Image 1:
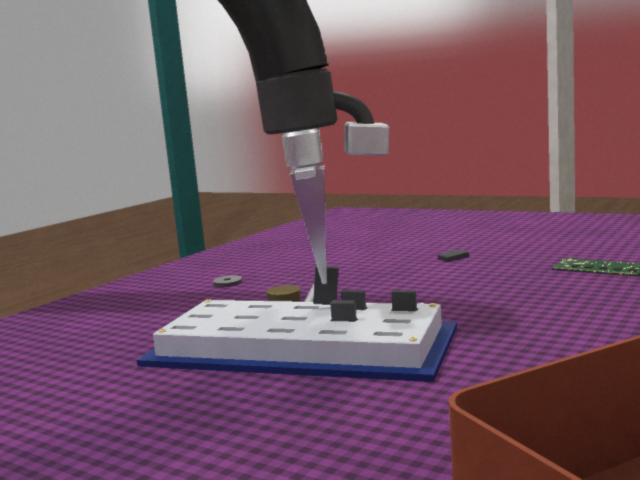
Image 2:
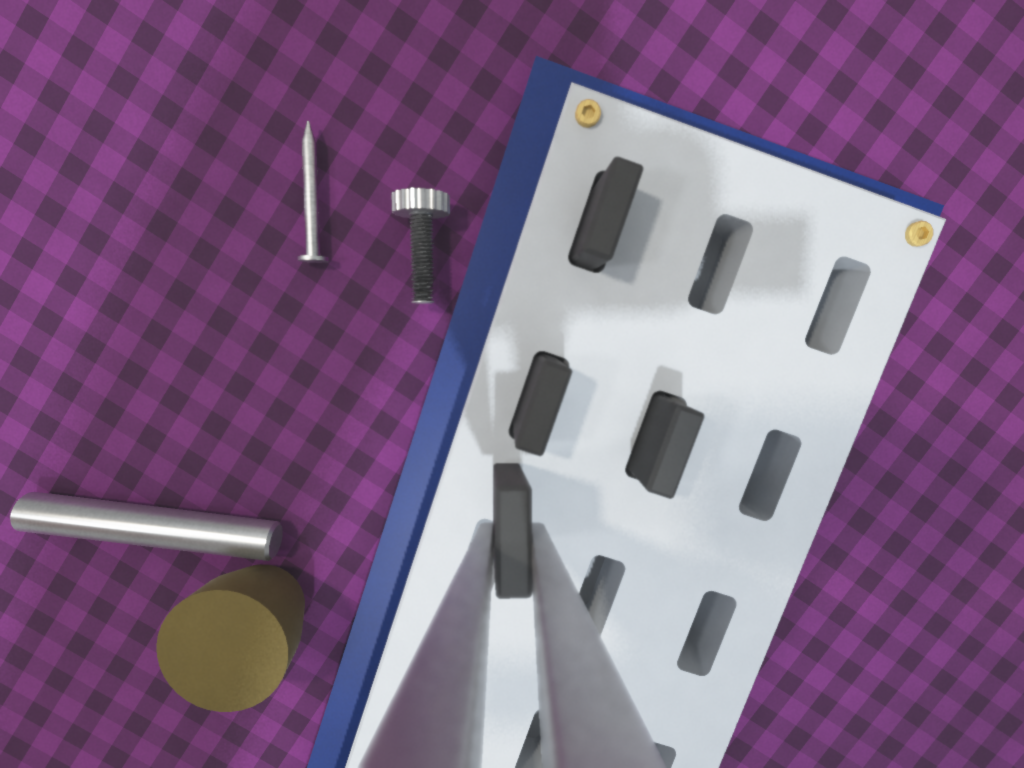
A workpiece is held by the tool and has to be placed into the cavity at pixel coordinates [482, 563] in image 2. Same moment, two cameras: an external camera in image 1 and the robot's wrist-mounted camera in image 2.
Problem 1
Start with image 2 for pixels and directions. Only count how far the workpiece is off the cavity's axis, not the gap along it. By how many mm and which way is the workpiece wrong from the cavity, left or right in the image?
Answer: 5.2 mm right
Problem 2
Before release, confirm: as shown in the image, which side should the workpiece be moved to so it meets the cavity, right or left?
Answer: Left
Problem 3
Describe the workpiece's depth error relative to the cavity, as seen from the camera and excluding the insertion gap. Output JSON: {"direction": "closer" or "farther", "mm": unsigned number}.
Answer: {"direction": "closer", "mm": 16.0}
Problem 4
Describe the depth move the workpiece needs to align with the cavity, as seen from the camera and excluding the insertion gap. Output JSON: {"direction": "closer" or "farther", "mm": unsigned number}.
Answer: {"direction": "farther", "mm": 16.0}
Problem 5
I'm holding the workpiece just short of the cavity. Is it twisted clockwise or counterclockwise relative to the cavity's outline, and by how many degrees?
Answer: Counterclockwise, 19 degrees.
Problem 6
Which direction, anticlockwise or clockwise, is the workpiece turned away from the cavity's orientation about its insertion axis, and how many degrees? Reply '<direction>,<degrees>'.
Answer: anticlockwise,19
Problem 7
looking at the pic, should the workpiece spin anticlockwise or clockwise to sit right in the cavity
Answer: clockwise
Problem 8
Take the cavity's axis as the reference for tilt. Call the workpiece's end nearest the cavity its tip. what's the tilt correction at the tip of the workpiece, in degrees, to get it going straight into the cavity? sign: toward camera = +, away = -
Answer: +8°
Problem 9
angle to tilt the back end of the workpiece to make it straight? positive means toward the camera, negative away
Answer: -8°
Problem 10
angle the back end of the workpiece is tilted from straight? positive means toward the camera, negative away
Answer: +8°
